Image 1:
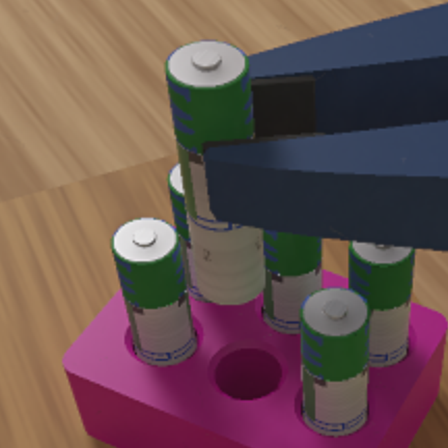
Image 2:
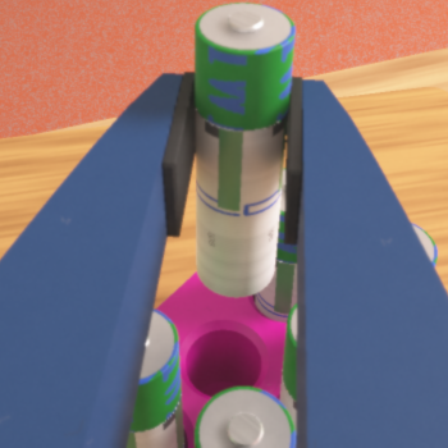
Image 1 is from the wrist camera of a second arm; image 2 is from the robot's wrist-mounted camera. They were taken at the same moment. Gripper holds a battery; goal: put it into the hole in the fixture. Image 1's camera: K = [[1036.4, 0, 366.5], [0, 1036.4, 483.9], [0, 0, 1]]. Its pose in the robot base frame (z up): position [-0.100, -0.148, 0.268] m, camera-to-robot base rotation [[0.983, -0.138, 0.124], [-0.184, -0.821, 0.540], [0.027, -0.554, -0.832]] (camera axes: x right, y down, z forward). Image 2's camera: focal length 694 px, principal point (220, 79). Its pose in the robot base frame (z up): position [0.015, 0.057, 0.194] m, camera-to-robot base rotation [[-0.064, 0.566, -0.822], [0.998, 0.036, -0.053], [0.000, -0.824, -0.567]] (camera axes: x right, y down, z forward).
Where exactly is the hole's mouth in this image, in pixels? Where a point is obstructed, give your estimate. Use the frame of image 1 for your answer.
(247, 369)
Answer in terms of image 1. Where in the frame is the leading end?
(231, 281)
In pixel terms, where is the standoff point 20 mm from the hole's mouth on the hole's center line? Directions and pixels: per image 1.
(242, 323)
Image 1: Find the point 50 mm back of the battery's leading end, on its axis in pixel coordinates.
(213, 122)
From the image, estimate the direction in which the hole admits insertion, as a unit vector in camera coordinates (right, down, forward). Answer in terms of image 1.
[-0.03, 0.55, 0.83]
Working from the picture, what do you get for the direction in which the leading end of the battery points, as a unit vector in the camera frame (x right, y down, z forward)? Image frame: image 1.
[-0.02, 0.57, 0.82]
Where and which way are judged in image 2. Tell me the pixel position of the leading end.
(235, 266)
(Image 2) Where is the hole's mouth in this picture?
(223, 358)
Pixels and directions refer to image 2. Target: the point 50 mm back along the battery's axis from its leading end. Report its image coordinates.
(242, 92)
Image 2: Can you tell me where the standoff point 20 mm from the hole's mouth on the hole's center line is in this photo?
(223, 309)
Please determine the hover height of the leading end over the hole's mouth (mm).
33.9 mm
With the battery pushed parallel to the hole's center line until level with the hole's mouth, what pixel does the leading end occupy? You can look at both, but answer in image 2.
(233, 353)
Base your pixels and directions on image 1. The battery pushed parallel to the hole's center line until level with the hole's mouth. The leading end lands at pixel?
(240, 363)
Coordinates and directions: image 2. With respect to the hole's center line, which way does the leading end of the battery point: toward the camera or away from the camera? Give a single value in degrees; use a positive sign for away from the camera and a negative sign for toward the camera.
0
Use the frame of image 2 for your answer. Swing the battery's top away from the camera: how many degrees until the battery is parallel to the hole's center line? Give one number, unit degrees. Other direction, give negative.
0
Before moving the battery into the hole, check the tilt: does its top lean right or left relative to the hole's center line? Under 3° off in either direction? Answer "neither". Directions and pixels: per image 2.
neither
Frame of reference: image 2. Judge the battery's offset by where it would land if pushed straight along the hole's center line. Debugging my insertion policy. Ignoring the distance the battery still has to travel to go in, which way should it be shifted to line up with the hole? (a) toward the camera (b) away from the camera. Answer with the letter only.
a
